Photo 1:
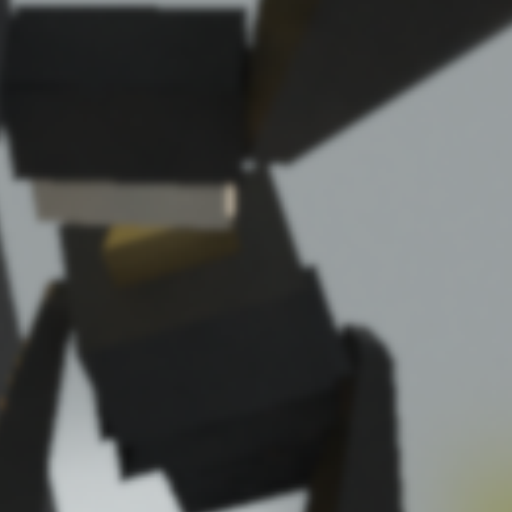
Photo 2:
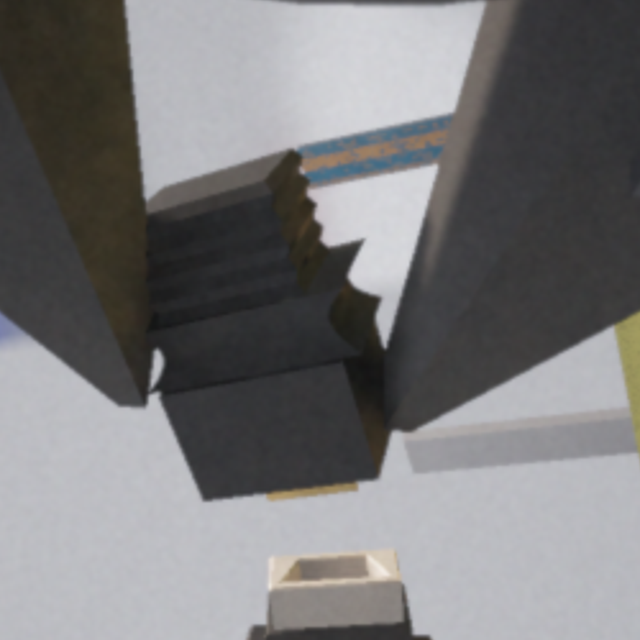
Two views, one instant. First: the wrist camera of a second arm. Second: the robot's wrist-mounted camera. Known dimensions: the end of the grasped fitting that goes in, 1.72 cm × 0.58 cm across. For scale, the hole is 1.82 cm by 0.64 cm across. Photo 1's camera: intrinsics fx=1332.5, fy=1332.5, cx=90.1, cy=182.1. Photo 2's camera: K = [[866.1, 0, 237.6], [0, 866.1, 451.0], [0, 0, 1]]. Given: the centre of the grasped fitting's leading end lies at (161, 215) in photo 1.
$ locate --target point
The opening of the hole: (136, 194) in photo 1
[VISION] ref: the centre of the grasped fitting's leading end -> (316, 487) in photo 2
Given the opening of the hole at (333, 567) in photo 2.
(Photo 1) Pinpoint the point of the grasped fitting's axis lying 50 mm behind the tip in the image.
(242, 435)

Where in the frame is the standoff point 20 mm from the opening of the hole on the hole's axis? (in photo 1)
(145, 296)

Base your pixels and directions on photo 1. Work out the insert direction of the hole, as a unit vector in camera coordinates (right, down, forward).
[-0.08, -0.67, -0.74]

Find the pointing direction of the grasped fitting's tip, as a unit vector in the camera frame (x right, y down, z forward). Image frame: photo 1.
[-0.28, -0.70, -0.66]

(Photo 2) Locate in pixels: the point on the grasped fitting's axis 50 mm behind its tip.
(221, 220)

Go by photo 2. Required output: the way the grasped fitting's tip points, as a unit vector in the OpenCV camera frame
[0.33, 0.83, 0.45]

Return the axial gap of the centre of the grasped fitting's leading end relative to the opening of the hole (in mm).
12.3 mm

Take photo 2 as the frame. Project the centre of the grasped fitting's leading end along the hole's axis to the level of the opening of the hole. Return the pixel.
(321, 546)

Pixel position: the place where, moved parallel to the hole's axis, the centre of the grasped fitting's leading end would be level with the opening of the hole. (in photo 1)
(157, 149)

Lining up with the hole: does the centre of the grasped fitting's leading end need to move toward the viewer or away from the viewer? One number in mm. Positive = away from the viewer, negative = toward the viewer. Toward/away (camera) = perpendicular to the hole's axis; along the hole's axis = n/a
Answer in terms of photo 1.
-7.0

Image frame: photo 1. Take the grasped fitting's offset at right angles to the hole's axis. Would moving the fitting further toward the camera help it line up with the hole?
Yes

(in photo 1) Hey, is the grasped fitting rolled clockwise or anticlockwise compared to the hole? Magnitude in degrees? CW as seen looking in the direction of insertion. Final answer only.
clockwise, 14°

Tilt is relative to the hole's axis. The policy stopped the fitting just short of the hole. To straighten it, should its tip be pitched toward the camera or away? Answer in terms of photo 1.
Its tip should be pitched toward the camera.

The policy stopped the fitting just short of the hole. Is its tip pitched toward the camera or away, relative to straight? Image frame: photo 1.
Its tip is pitched away from the camera.

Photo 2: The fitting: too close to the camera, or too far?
Too far

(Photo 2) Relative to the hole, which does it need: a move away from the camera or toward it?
toward
